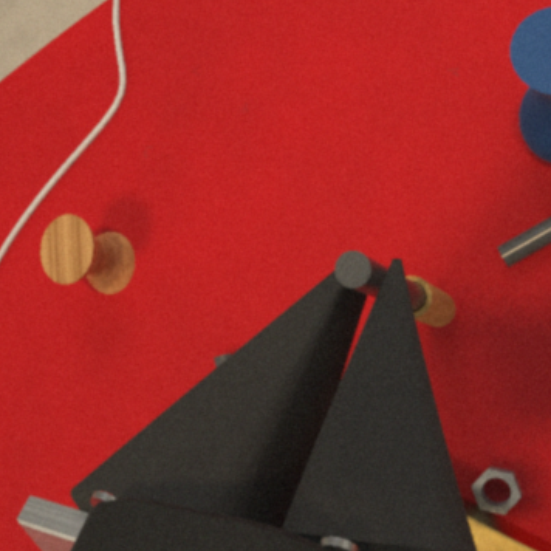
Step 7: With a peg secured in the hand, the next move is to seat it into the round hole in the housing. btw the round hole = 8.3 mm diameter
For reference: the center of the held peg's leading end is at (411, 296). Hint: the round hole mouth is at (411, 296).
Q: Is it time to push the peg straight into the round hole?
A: Yes. It's lined up and straight, so slide it straight in.
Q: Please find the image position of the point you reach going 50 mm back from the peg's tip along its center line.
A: (359, 272)
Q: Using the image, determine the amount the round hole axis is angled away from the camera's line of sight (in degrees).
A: 13°
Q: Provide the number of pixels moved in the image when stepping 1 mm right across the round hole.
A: 3.8
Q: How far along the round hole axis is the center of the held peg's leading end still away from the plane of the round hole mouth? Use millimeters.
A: Can't tell exactly from nearly end-on: probably 0 to 9 mm. A look from the side would help.
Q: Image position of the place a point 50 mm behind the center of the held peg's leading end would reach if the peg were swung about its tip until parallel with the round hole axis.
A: (360, 271)
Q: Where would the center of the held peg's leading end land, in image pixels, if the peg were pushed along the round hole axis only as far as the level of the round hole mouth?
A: (412, 296)
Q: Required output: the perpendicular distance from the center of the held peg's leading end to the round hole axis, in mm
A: 0.4 mm
